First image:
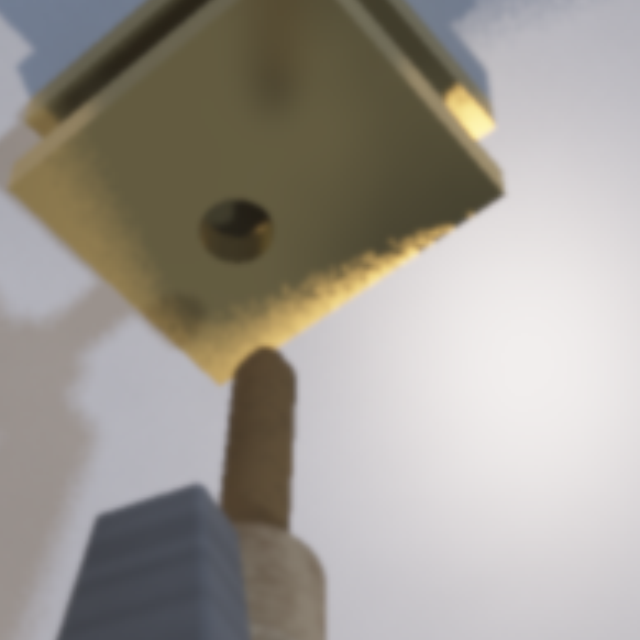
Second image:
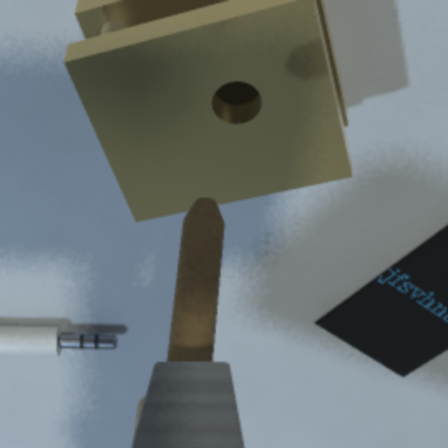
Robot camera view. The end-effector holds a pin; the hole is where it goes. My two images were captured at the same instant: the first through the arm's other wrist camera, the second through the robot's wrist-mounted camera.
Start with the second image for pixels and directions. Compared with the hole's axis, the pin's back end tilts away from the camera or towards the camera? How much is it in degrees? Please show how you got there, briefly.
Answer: Tip at (205, 205)
20 mm back along its center line: (194, 313)
If it were straight, that would be at (199, 301)
The difference has a component of 12.8 px away from the camera
At about 5.01 px/mm, that's 12.8 / 5.01 = 2.6 mm
Its back end leans asin(2.6 / 20) = 7° that way, so its tip points towards the camera
So: Away, 7°
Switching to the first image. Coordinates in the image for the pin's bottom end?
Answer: (266, 361)
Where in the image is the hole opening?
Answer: (236, 231)
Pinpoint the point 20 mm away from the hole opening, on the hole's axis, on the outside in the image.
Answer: (229, 340)
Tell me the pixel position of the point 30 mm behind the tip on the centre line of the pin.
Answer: (252, 540)
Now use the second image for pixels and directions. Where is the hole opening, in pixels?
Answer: (236, 103)
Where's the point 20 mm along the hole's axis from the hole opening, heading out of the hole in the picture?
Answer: (234, 181)
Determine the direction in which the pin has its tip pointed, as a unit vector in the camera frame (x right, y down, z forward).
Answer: [0.11, -0.85, 0.51]
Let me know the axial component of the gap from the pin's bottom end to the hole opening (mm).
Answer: 25.6 mm
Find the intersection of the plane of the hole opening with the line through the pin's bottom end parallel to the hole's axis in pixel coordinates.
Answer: (212, 102)
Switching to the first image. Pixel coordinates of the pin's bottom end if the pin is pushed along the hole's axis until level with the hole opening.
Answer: (271, 218)
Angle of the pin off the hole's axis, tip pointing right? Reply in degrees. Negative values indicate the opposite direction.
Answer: 1
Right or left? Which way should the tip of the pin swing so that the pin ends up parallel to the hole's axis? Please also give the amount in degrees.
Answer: Left, 1°
